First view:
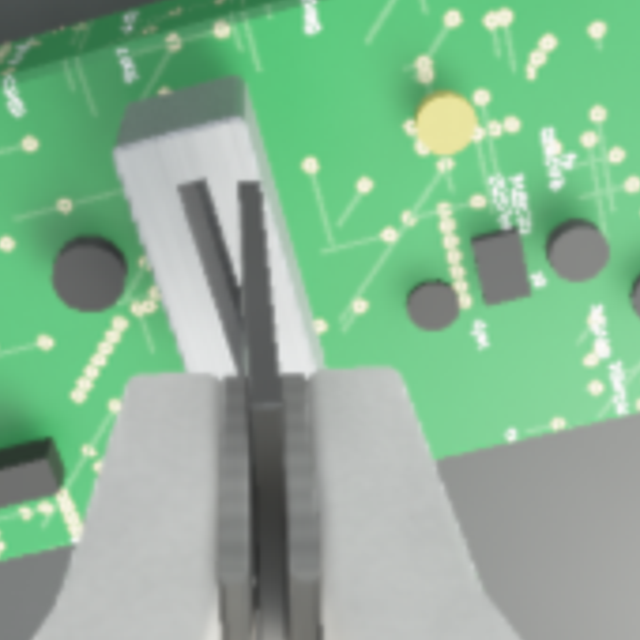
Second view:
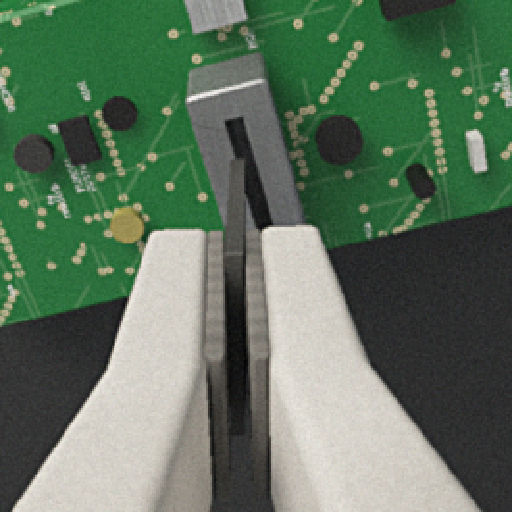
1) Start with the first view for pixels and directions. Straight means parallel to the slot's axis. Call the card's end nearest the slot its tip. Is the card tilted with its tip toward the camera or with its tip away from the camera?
It's tilted 6° with its tip toward the camera.
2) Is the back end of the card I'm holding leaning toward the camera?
No.
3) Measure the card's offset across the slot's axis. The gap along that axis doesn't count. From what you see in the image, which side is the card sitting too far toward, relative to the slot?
The right
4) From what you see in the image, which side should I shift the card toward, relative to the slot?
The left
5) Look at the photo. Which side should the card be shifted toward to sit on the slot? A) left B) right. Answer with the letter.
A
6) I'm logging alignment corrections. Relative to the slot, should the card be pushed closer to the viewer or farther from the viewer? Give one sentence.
It should be pushed farther from the viewer.
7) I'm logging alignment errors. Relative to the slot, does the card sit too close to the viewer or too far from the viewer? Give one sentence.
It sits too close to the viewer.
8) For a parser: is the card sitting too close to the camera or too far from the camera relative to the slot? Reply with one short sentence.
It is too close to the camera.
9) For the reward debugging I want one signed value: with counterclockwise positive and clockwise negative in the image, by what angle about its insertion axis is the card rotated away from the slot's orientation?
-14°
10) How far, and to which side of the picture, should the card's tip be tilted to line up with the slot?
2° to the right
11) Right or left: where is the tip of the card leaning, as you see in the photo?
left
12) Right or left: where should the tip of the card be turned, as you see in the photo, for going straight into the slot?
right
